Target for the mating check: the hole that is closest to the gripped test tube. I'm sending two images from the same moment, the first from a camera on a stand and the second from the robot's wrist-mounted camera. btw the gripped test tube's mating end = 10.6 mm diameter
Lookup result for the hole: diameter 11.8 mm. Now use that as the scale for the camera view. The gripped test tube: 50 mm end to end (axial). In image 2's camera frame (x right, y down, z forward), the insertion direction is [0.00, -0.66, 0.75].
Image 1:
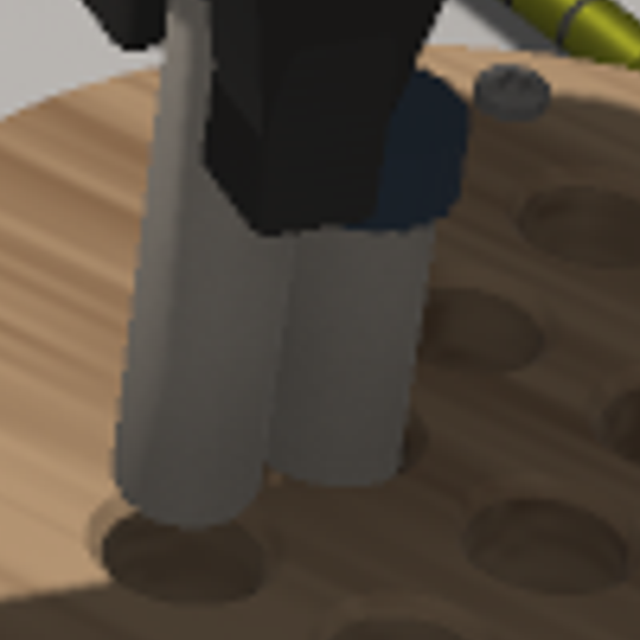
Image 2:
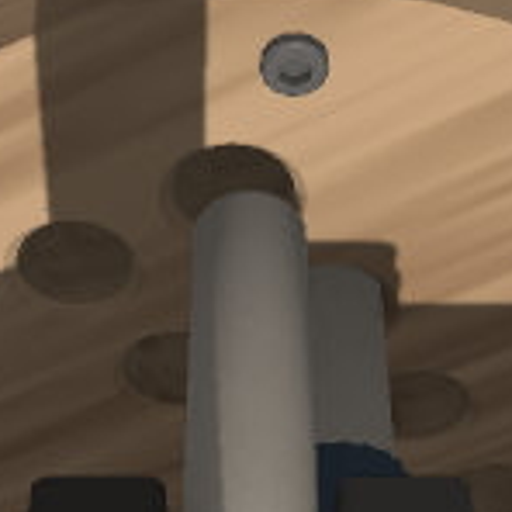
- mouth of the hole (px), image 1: [185, 543]
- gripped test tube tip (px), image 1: [184, 486]
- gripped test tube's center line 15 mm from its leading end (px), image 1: [207, 311]
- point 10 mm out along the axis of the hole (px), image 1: [201, 428]
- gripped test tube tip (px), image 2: [250, 228]
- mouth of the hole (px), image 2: [233, 199]
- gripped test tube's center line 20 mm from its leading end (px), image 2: [250, 392]
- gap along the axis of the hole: 0.38 cm
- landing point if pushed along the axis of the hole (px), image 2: [250, 200]
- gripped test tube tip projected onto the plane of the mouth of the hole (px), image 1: [178, 529]
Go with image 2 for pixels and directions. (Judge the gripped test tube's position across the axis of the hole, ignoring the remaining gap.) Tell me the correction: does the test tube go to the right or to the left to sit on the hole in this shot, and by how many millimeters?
To the left, 1.6 millimeters
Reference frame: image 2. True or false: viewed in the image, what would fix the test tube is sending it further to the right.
False
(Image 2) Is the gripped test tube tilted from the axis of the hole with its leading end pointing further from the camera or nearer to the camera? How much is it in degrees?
0 degrees
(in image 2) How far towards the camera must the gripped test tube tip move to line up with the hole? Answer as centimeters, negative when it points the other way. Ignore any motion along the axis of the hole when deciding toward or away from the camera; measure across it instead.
0.02
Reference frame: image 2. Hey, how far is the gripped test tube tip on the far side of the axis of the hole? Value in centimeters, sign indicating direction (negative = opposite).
0.02
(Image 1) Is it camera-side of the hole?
No.
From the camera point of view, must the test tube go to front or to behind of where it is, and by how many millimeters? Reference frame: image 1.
To front, 1.5 mm
